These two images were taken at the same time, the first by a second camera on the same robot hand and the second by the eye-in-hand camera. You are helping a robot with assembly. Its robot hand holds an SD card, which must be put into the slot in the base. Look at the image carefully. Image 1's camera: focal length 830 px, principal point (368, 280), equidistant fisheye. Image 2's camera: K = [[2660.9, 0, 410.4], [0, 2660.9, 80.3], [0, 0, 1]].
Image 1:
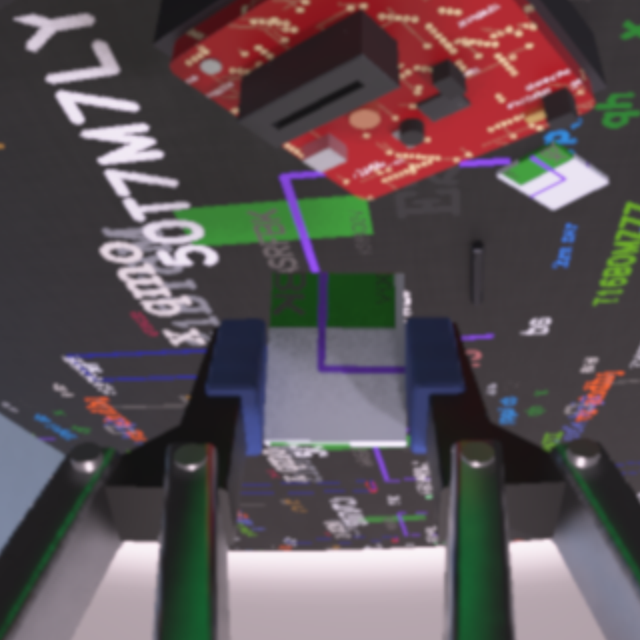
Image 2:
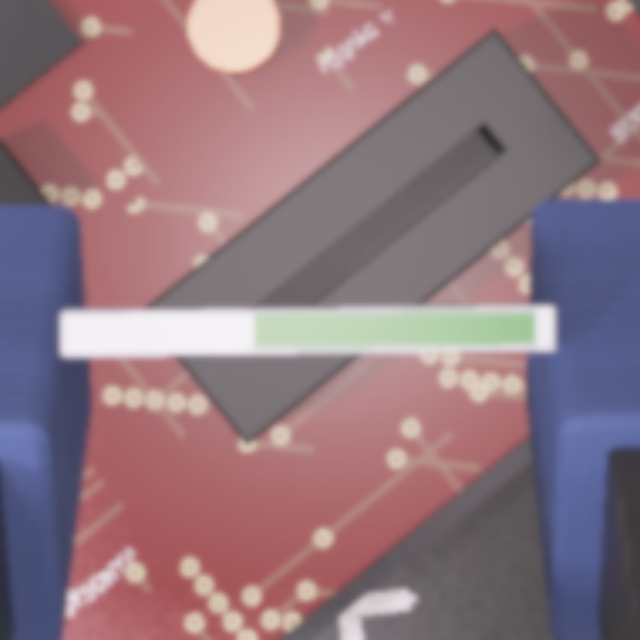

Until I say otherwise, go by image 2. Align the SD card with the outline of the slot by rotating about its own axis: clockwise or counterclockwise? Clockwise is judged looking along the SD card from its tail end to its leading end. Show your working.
Across its leading end, its midline runs from (104, 327) to (500, 322)
Matched to the slot, that would run from (147, 449) to (457, 200)
So it's rolled about 38° clockwise
So: Counterclockwise
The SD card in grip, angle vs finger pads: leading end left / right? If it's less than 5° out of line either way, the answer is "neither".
neither
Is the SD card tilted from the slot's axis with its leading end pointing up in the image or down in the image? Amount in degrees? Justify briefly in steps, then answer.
Leading end at (303, 324)
30 mm back along its center line: (309, 330)
If it were straight, that would be at (294, 341)
The difference has a component of 11.2 px up in the image
At about 20.32 px/mm, that's 11.2 / 20.32 = 0.6 mm
Its tail end leans asin(0.6 / 30) = 1° that way, so its leading end points down in the image
So: 1° down
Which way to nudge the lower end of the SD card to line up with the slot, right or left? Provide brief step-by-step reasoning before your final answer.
Leading end at (303, 324), slot at (371, 235)
Gap along the axis ≈ 43.9 mm
Pushed straight in, it lands at (311, 308)
Its miss has a component of 59.8 px left
Scale that way ≈ 12.95 px/mm
Offset = 59.8 / 12.95 = 4.6 mm
So: Right
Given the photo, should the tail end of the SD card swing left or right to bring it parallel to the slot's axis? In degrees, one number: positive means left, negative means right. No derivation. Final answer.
1
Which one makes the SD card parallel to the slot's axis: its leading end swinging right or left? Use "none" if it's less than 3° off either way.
none
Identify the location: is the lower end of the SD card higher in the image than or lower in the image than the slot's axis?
Lower
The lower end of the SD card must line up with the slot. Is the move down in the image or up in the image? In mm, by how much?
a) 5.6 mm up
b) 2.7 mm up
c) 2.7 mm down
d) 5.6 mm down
a
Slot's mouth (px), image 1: (316, 105)
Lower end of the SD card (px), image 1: (338, 274)
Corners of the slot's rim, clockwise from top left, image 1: (270, 124), (357, 79), (365, 86), (278, 130)
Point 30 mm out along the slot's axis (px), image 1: (314, 224)
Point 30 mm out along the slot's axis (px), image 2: (376, 233)
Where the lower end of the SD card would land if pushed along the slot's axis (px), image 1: (337, 89)
